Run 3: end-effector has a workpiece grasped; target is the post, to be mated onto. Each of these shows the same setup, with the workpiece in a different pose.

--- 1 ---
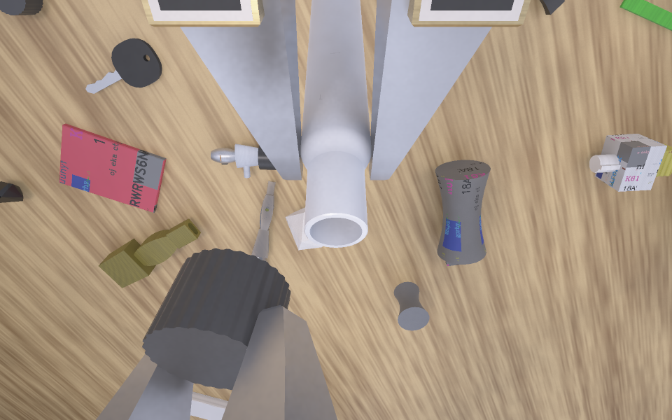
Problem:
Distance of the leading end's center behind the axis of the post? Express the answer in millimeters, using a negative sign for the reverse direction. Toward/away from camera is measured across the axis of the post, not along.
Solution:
-1.2
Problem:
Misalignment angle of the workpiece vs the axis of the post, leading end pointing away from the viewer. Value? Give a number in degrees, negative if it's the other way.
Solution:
11
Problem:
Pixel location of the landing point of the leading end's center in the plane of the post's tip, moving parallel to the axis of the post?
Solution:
(246, 222)
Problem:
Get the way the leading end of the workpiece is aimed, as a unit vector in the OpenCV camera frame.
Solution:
[0.11, -0.67, 0.73]

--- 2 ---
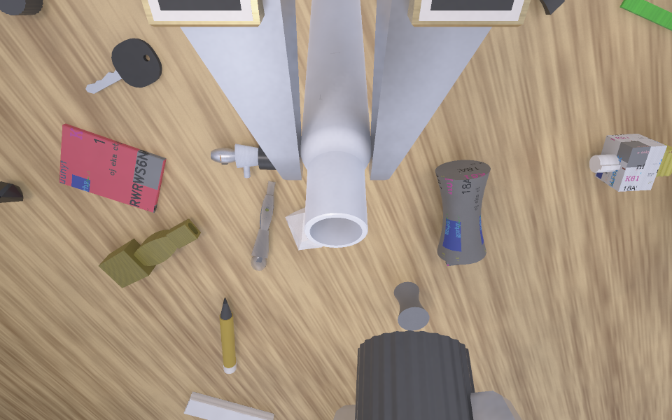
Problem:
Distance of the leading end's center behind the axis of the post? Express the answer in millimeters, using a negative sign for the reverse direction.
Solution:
6.0
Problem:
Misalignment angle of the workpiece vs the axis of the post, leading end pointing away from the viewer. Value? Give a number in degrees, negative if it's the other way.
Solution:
6
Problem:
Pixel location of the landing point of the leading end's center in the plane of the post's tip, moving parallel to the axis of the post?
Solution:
(399, 243)
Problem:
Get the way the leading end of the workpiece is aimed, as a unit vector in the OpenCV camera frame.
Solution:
[0.08, -0.75, 0.66]

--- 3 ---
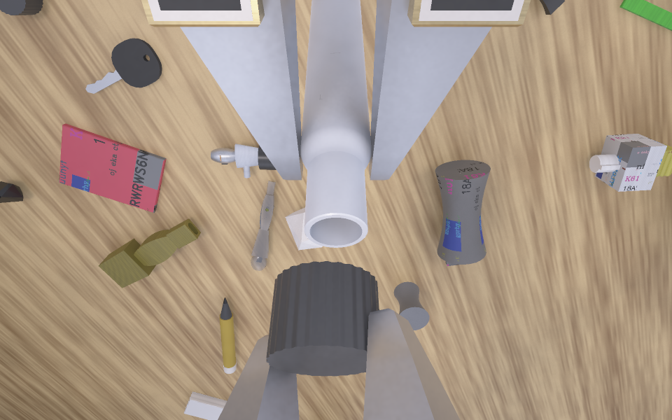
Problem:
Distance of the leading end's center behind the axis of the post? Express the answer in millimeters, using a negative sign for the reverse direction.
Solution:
1.3
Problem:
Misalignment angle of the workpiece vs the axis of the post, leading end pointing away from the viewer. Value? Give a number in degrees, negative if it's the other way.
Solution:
1
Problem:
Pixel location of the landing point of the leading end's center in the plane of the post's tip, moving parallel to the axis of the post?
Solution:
(327, 235)
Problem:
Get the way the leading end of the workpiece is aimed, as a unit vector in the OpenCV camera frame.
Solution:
[0.01, -0.81, 0.59]

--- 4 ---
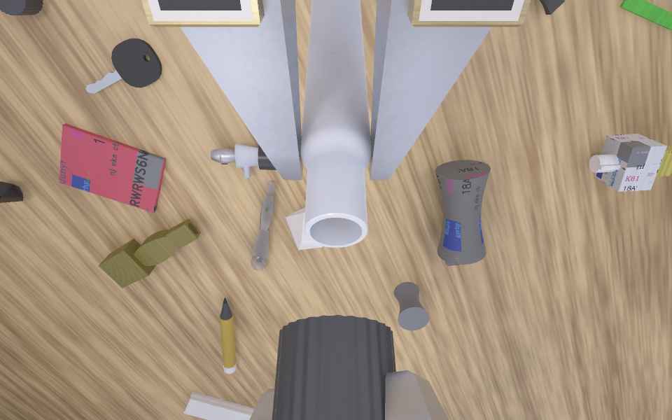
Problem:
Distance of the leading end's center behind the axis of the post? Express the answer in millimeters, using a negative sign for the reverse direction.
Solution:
0.0
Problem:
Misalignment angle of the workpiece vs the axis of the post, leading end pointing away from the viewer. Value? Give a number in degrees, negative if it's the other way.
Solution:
0
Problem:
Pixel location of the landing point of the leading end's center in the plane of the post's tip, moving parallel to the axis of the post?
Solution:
(335, 232)
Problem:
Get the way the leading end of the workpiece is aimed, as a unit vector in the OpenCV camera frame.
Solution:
[0.00, -0.81, 0.58]
